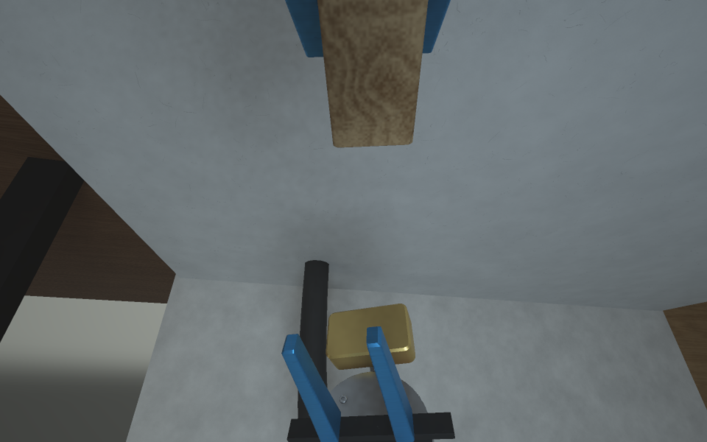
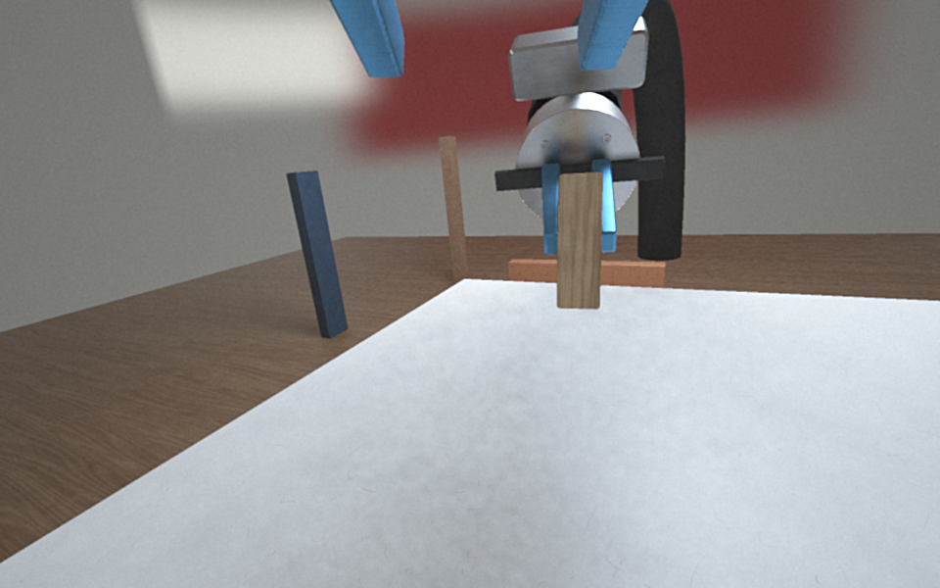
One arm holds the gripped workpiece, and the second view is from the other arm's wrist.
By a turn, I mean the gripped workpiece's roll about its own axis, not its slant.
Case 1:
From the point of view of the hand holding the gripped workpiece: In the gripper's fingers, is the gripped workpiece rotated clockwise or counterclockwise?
counterclockwise
